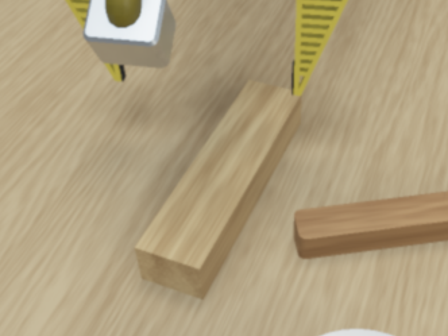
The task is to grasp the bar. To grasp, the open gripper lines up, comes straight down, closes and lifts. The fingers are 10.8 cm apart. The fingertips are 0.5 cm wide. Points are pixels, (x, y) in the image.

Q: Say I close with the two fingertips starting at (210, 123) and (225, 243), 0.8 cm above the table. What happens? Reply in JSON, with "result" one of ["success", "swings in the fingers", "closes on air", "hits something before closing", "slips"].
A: {"result": "hits something before closing"}
